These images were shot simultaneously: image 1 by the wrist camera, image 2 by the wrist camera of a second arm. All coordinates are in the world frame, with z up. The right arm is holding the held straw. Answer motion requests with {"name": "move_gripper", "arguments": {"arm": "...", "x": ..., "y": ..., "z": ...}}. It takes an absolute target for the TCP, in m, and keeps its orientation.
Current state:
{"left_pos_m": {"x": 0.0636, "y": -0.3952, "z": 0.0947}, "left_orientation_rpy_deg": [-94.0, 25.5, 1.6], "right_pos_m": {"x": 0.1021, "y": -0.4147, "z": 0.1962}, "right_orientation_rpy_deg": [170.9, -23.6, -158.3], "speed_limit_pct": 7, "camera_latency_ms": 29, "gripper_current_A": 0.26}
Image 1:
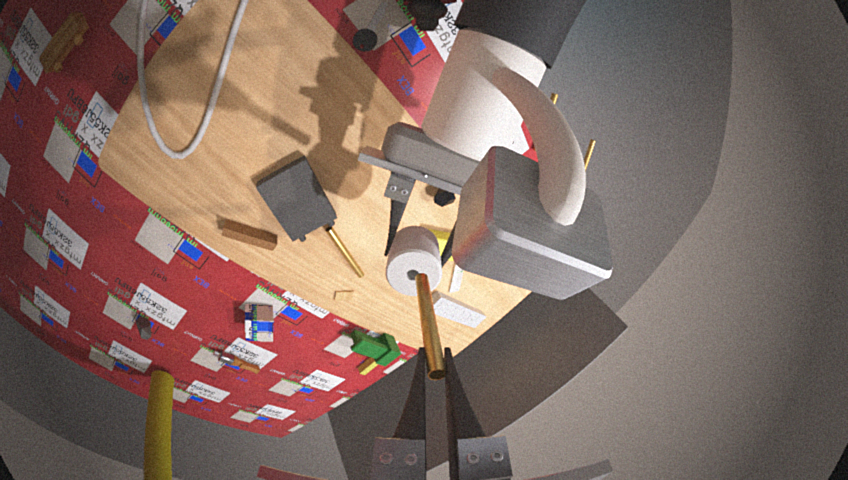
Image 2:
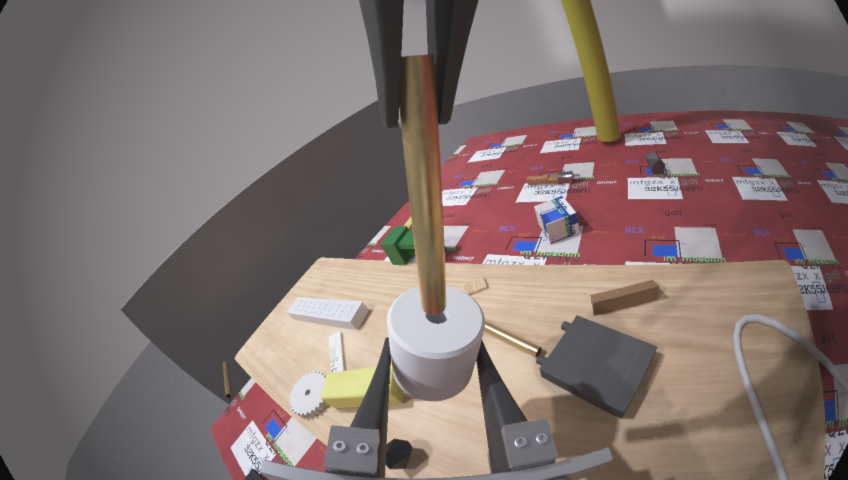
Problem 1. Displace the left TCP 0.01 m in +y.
{"name": "move_gripper", "arguments": {"arm": "left", "x": 0.0636, "y": -0.3852, "z": 0.0947}}
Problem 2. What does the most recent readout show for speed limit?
7%
